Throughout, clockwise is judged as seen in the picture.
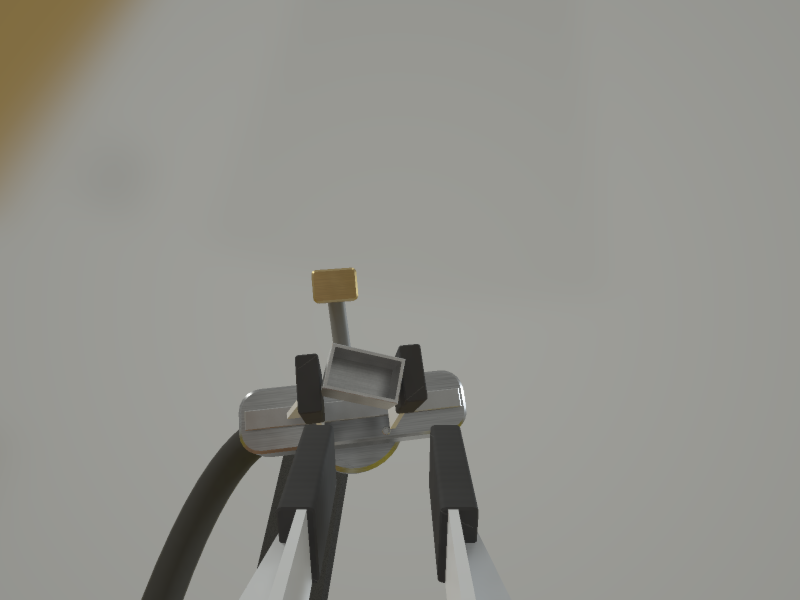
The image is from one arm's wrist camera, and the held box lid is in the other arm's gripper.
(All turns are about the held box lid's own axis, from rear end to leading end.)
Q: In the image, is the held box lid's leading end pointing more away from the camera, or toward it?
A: Toward
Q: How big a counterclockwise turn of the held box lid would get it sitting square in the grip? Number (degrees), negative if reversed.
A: 17
